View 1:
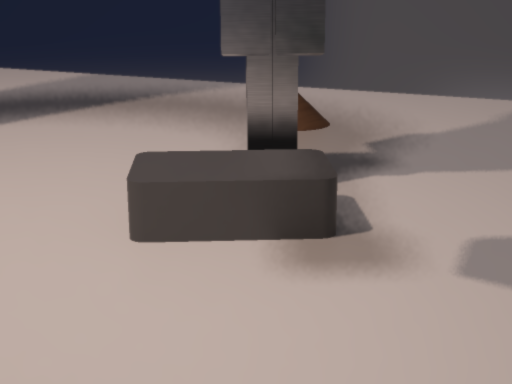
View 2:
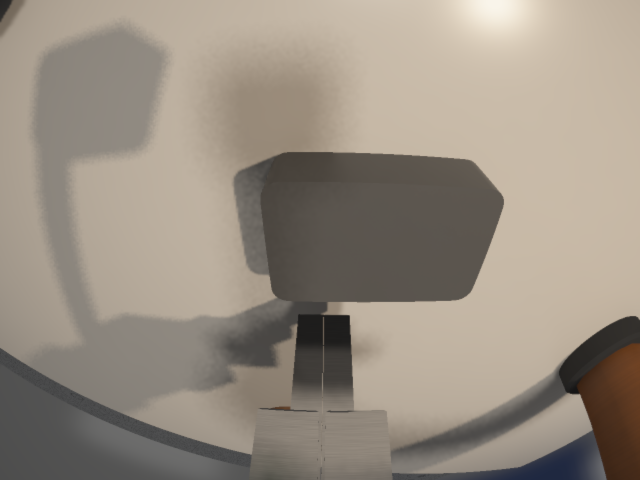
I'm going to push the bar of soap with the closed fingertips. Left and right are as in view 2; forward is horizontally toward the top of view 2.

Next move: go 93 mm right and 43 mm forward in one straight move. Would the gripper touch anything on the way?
Yes
